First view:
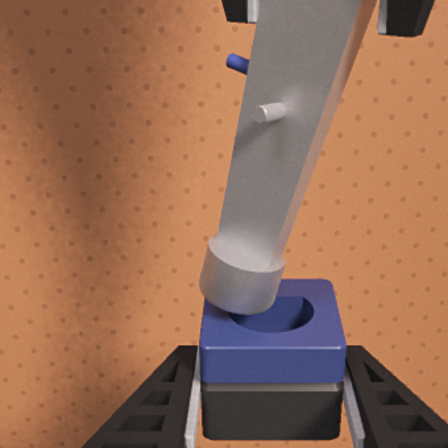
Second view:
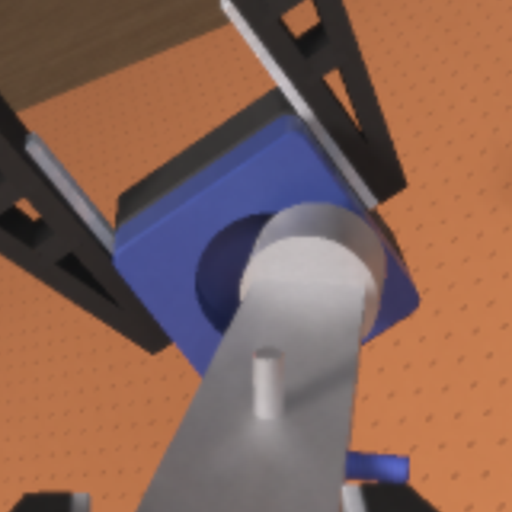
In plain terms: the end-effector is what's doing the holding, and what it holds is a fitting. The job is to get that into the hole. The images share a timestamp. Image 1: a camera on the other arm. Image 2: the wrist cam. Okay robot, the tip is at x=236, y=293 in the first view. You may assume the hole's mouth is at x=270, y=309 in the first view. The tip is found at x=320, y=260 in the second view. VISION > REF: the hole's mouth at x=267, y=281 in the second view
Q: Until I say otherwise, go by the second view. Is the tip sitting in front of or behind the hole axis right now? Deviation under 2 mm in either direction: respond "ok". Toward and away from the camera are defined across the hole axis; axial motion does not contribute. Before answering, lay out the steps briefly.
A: The second view: tip at x=320, y=260, hole at x=267, y=281
The first view: tip at x=236, y=293, hole at x=270, y=309
Let g be the gap along the axis, d the offset away from the second view's camera, and s the offset to the right in the second view
s ≈ 6.7 mm
In the second view it looks -1.3 mm out along the axis: 0.37 g + 0.93 d - 0.04 s = -1.3
In the first view it looks 3.2 mm out along the axis: 0.86 g + 0.47 d + 0.17 s = 3.2
Solving: g = 3.8 mm, d = -2.6 mm
=> in front
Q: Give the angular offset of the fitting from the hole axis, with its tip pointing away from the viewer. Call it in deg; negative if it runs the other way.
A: -3
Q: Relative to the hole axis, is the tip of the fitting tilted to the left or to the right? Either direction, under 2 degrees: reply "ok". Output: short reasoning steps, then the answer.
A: Tip at x=320, y=260
50 mm back along its center line: x=251, y=494
If it were straight, that would be at x=373, y=451
The difference has a component of 129.4 px to the left
At about 10.89 px/mm, that's 129.4 / 10.89 = 11.9 mm
Its back end leans asin(11.9 / 50) = 14° that way, so its tip points to the right
=> right
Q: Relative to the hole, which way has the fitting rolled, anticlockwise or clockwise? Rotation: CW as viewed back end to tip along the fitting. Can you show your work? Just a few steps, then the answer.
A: Across its tip, its midline runs from x=257, y=256 to x=383, y=264
Matched to the hole, that would run from x=268, y=288 to x=372, y=231
So it's rolled about 34° clockwise
=> clockwise
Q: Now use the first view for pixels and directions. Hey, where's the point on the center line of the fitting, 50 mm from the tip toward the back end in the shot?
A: x=303, y=50
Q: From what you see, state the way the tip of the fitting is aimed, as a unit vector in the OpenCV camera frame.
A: [-0.24, 0.86, 0.45]
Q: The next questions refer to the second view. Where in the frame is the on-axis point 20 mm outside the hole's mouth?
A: x=280, y=346
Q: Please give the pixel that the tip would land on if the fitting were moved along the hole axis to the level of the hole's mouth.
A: x=316, y=249
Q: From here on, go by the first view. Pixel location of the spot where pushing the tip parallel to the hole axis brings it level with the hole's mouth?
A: x=236, y=309
